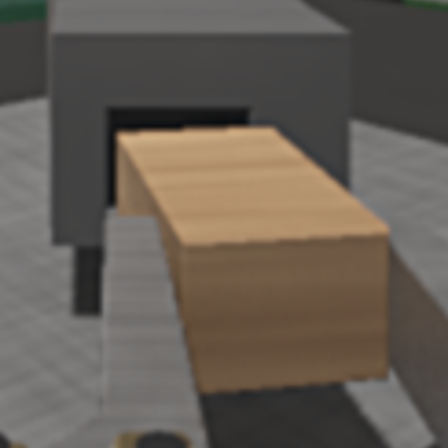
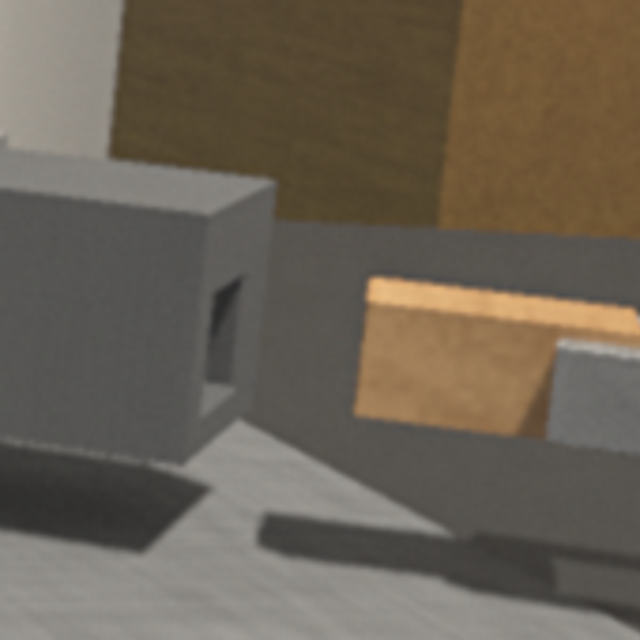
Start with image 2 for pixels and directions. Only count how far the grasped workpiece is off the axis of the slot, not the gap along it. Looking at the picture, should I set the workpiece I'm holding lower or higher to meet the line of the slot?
lower
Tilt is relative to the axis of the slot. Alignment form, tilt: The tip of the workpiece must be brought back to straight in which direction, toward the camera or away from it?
The tip must be brought back 8° away from the camera.
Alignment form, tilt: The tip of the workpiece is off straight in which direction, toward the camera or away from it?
The tip is off straight by 8° toward the camera.
